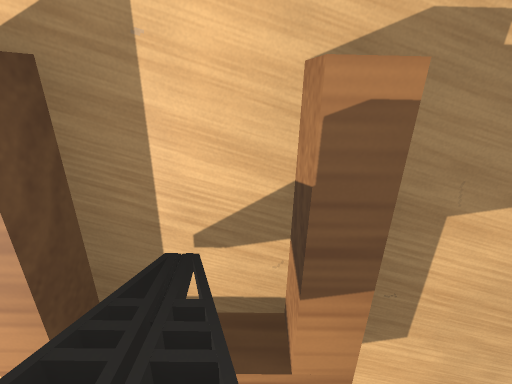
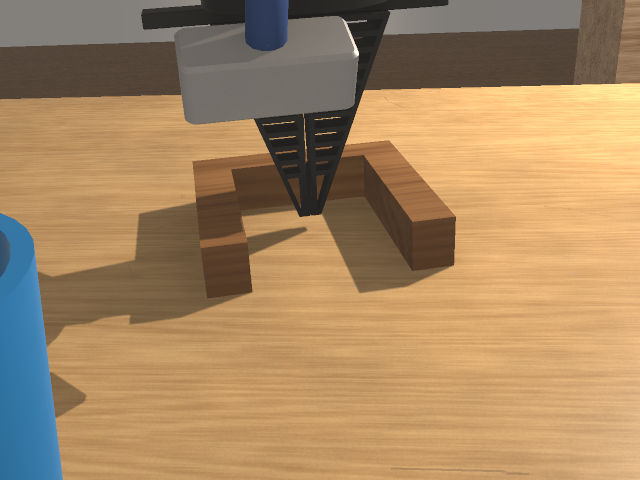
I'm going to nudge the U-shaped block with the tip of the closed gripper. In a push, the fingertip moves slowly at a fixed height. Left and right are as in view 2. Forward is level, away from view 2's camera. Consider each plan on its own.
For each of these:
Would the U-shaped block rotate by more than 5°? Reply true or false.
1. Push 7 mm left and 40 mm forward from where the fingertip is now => false
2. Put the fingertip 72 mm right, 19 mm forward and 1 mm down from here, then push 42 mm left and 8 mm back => false
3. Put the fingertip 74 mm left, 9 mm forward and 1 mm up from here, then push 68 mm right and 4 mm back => false
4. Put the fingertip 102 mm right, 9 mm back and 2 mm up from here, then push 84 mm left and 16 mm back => true
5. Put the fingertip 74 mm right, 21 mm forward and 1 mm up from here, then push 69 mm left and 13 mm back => false
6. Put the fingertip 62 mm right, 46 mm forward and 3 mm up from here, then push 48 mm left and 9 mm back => true
